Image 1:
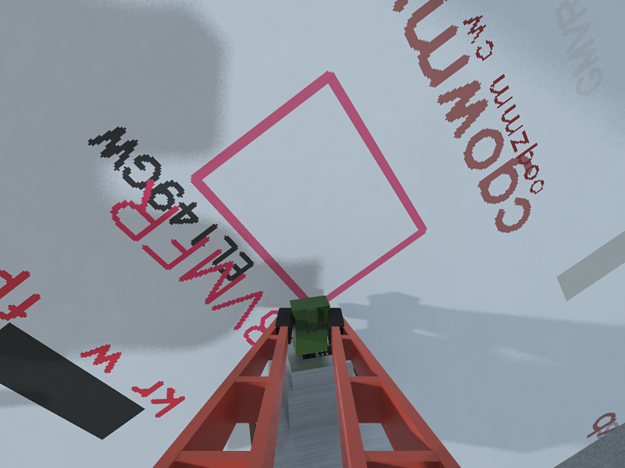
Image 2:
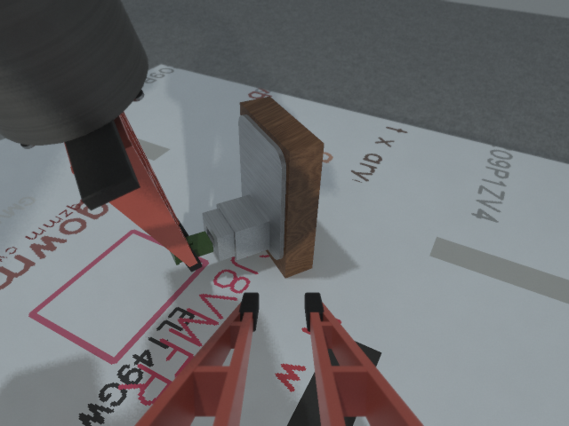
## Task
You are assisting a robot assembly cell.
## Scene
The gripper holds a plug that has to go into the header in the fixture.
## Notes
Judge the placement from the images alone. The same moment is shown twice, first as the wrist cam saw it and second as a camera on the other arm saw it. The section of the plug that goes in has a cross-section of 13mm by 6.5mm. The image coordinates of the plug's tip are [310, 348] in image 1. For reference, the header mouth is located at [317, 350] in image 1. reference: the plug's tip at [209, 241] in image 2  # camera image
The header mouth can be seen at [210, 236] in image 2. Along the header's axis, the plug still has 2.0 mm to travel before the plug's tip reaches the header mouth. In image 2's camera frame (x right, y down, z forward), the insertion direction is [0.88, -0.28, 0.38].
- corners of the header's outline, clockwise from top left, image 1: [299, 347], [331, 342], [335, 354], [303, 359]
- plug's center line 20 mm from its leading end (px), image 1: [309, 309]
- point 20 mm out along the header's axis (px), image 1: [317, 312]
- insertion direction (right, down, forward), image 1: [0.00, 0.90, 0.44]
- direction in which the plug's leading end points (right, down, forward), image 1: [0.00, 0.90, 0.45]
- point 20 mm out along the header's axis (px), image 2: [178, 247]
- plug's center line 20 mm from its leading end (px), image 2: [177, 251]
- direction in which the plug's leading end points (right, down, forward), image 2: [0.88, -0.28, 0.38]
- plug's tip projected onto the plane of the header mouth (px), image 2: [212, 240]
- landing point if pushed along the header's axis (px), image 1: [310, 351]
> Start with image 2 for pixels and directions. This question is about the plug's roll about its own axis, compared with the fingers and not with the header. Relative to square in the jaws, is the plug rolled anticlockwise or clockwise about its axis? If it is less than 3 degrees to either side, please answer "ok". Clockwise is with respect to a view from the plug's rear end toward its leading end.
anticlockwise
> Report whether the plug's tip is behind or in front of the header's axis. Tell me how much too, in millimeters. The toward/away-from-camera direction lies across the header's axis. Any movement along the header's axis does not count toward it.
in front, 2.3 mm
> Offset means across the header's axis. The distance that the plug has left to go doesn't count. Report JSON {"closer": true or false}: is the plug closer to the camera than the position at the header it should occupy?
{"closer": true}
